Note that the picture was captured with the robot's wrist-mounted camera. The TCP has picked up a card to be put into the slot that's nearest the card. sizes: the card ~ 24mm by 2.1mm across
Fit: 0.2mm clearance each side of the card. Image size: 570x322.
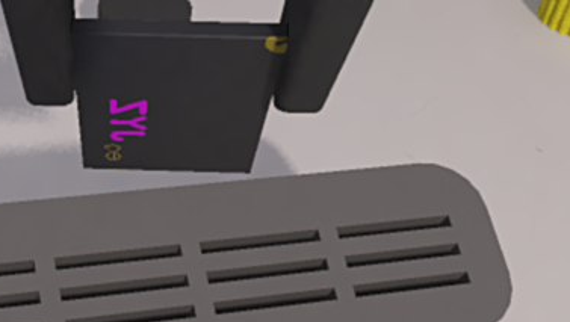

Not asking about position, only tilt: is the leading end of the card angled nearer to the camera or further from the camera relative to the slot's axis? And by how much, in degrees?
further, 7°
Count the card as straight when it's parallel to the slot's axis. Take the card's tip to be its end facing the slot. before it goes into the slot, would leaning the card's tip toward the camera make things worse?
no
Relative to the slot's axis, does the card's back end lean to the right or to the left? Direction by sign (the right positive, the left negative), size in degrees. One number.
-6
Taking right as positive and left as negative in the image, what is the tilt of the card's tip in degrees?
6°
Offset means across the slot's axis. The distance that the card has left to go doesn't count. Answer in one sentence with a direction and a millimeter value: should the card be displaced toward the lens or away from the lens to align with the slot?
It should be displaced 1 mm toward the lens.
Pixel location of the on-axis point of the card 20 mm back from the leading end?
(173, 88)
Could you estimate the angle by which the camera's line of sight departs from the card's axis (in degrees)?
28°
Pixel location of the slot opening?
(125, 287)
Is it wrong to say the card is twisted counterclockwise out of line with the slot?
Yes
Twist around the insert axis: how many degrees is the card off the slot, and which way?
12°, clockwise
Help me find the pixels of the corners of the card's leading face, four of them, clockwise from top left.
(83, 156), (249, 161), (249, 174), (83, 169)
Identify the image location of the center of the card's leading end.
(166, 165)
